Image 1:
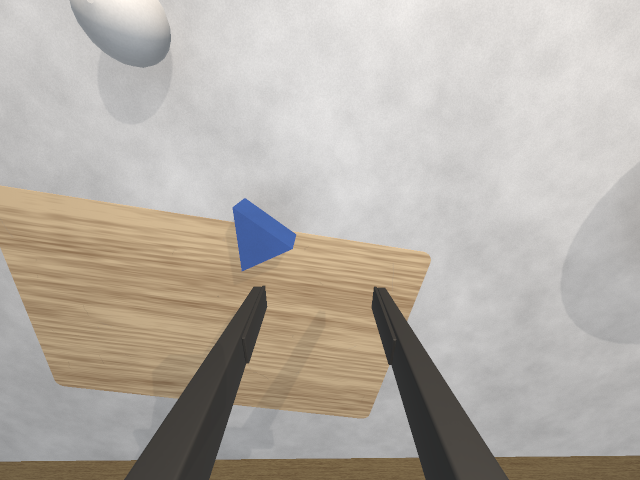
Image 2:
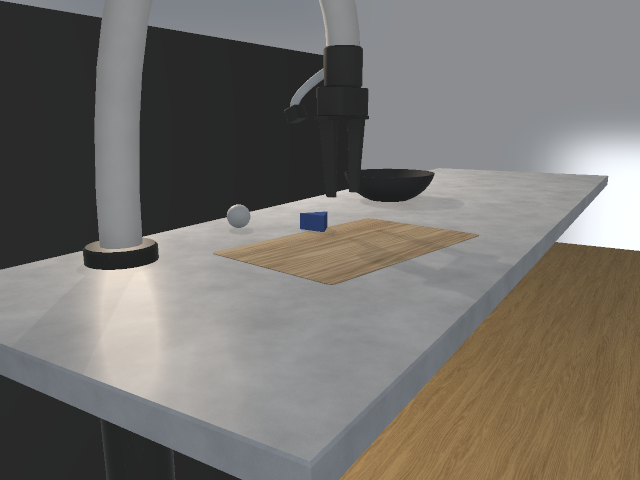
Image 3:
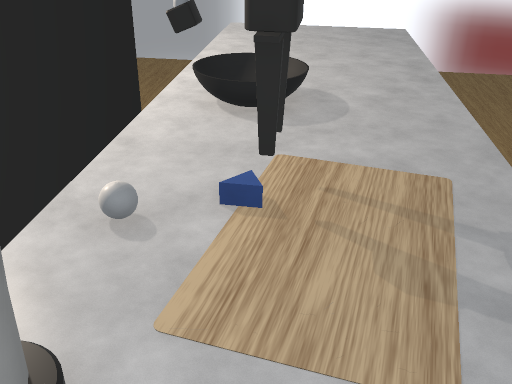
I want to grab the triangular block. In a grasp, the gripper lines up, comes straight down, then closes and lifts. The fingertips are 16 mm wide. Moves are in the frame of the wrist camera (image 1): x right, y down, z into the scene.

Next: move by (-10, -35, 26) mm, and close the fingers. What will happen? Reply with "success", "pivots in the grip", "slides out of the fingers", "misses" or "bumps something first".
bumps something first
